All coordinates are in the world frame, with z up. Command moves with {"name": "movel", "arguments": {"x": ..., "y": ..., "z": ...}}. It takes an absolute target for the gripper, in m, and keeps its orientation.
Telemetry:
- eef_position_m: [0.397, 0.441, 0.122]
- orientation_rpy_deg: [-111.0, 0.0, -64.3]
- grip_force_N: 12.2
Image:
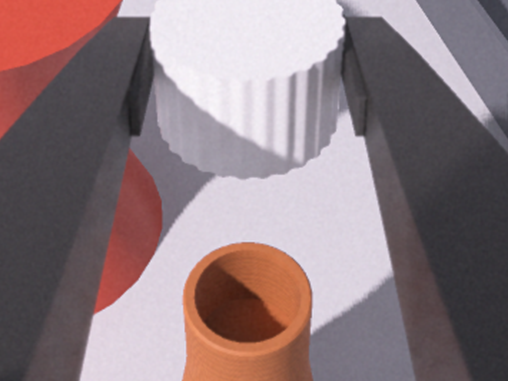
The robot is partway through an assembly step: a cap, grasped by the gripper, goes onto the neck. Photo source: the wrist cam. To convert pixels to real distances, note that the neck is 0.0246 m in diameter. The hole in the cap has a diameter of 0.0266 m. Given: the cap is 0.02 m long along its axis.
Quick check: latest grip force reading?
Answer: 12.2 N

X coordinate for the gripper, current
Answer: 0.397

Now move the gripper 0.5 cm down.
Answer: {"name": "movel", "arguments": {"x": 0.397, "y": 0.441, "z": 0.117}}
